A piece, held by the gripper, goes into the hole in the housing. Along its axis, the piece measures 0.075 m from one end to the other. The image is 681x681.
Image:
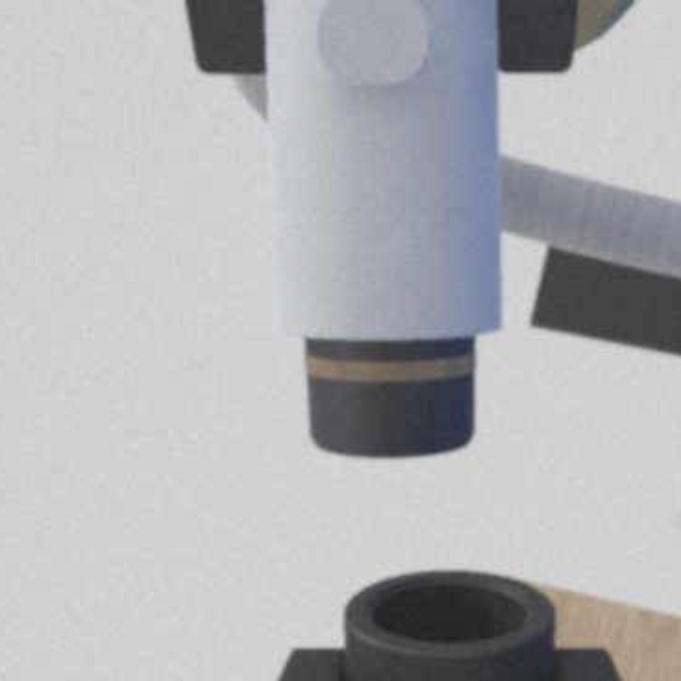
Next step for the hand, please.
Shift the piece 6.9 mm right and 1.2 mm farther from the camera. Then slide it straight in.
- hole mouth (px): x=449, y=606
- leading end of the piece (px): x=393, y=440
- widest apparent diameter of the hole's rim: 154 px
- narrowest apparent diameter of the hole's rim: 61 px
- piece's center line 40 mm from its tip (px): x=383, y=64
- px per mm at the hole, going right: 7.6
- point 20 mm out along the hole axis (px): x=449, y=457
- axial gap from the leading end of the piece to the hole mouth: 22.4 mm
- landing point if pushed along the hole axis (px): x=397, y=610
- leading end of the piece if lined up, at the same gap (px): x=449, y=438
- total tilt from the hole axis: 0°
